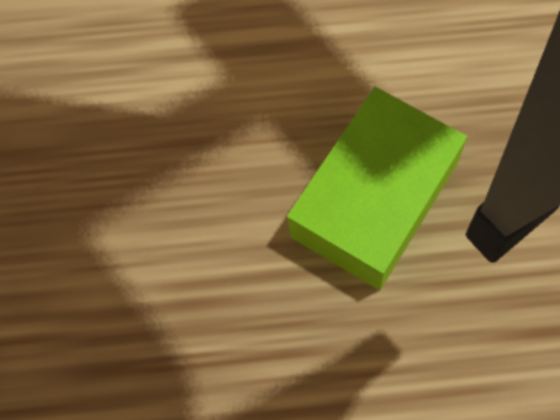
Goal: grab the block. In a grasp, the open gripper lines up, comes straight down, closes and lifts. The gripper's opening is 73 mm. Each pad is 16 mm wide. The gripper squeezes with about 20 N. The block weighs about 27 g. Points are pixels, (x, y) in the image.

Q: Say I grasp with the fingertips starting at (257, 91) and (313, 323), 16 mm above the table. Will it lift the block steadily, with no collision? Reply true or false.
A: false
